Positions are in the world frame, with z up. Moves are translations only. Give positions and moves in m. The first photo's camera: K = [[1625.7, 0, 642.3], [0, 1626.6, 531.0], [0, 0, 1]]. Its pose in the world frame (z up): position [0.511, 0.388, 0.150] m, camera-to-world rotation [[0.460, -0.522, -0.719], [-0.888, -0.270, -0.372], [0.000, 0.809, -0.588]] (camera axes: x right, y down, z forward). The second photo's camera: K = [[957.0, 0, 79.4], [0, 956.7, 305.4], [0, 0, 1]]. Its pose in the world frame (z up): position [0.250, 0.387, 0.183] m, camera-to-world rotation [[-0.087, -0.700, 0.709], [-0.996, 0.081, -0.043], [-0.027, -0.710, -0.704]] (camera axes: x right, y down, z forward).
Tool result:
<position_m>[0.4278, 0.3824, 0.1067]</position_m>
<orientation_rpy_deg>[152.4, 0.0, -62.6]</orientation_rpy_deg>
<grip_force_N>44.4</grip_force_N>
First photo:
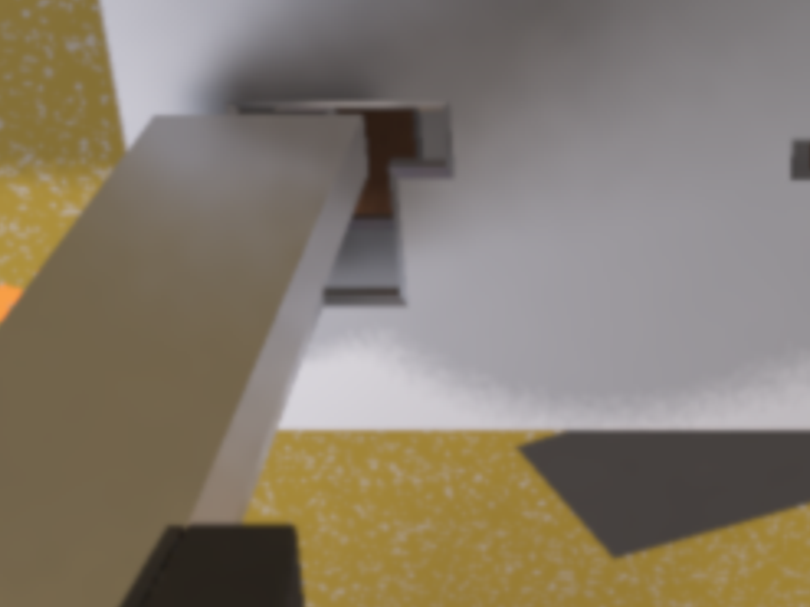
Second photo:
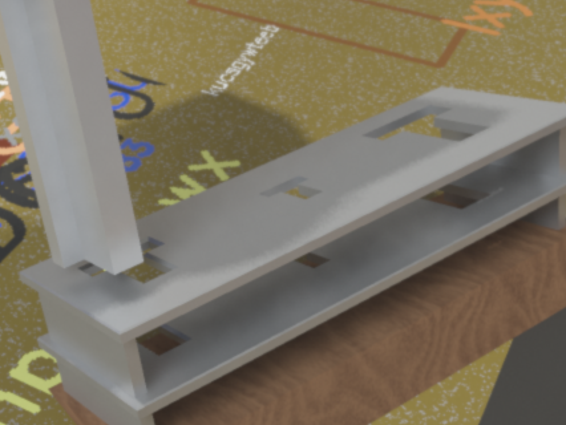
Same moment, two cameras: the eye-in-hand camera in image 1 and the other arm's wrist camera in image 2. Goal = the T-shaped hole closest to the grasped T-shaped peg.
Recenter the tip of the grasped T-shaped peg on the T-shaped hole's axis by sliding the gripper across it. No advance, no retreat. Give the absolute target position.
[0.4298, 0.3764, 0.1071]
